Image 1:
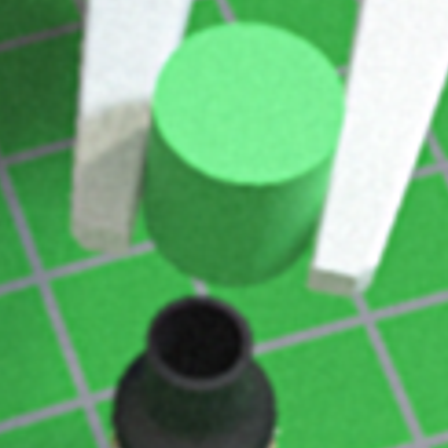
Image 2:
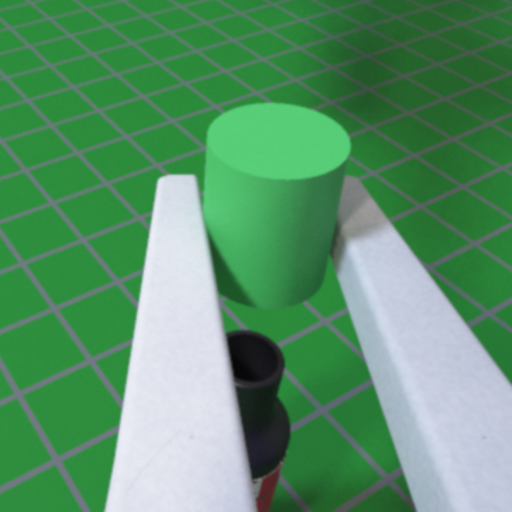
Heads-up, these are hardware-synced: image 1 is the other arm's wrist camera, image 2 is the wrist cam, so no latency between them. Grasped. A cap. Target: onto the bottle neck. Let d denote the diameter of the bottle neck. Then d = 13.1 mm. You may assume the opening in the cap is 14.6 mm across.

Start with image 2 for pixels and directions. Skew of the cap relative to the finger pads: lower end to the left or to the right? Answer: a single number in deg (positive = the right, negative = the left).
3
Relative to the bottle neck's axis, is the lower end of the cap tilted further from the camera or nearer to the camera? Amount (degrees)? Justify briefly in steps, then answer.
If it were straight, the cap would be seen about 47° from end-on
It's seen about 48° from end-on
Its rear end leans 48 - 47 = 1° further from the camera, so its lower end points nearer to the camera
Answer: Nearer, 1°
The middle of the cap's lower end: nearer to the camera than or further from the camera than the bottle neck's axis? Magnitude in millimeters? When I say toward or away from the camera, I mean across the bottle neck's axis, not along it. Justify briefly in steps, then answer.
Image 2: lower end at (261, 265), bottle neck at (247, 357)
Image 1: lower end at (229, 212), bottle neck at (199, 340)
Let g be the gap along the axis, d the offset away from image 2's camera, and s the offset to the right in image 2
s ≈ -0.8 mm
In image 2 it looks 13.8 mm out along the axis: 0.64 g + 0.77 d = 13.8
In image 1 it looks 14.2 mm out along the axis: 0.45 g - 0.81 d + 0.37 s = 14.2
Solving: g = 25.8 mm, d = -3.5 mm
Answer: Nearer, 3.5 mm
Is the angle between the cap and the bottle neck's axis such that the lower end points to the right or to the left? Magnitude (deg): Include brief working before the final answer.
Lower end at (261, 265)
20 mm back along its center line: (275, 156)
If it were straight, that would be at (283, 159)
The difference has a component of 8.2 px to the left
At about 7.65 px/mm, that's 8.2 / 7.65 = 1.1 mm
Its rear end leans asin(1.1 / 20) = 3° that way, so its lower end points to the right
Answer: Right, 3°
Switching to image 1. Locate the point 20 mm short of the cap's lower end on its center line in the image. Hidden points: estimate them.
(247, 116)
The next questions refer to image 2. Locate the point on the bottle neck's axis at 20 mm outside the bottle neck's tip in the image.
(264, 278)
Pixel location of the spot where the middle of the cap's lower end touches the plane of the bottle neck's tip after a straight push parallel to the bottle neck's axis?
(240, 371)
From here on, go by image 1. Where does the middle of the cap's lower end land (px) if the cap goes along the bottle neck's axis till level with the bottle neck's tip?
(219, 321)
